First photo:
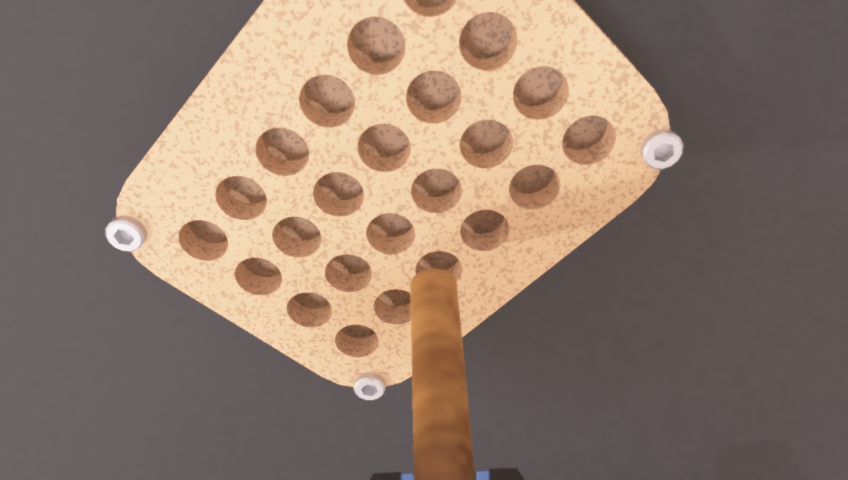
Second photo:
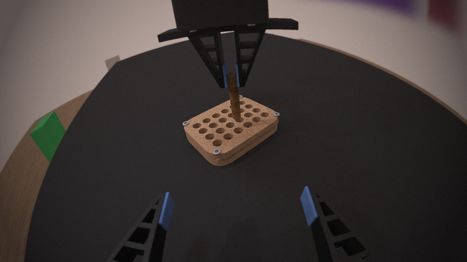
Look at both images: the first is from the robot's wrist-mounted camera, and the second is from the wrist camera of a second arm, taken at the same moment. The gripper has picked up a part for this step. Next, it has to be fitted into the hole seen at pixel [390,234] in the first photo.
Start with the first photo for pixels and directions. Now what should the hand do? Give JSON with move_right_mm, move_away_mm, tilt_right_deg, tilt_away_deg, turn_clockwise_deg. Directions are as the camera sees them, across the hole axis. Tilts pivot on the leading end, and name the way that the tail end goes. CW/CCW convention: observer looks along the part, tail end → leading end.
{"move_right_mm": -7.8, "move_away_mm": -2.6, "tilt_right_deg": -1, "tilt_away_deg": -10, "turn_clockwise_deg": 0}
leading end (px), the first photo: (433, 283)
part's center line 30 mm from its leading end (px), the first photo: (442, 439)
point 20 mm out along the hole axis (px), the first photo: (386, 301)
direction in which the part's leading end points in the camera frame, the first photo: [-0.03, -0.68, 0.73]
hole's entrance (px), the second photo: (230, 125)
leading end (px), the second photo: (236, 116)
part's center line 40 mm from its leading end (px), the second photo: (232, 81)
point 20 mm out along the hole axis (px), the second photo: (228, 107)
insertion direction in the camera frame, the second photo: [0.10, 0.78, 0.62]
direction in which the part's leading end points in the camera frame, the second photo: [0.10, 0.66, 0.75]
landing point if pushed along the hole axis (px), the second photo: (237, 126)
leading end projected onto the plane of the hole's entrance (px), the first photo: (432, 245)
